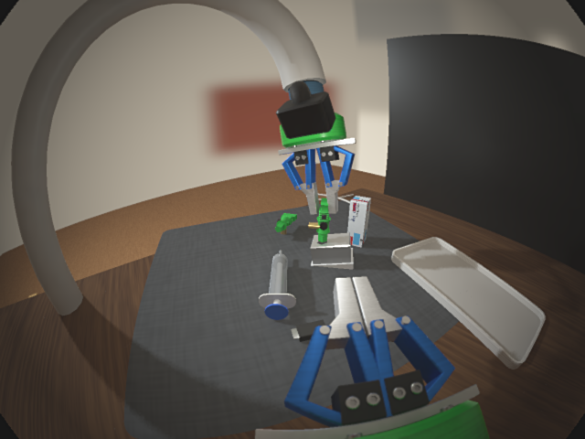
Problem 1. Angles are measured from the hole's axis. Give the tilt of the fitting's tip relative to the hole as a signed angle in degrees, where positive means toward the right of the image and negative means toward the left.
-10.1°
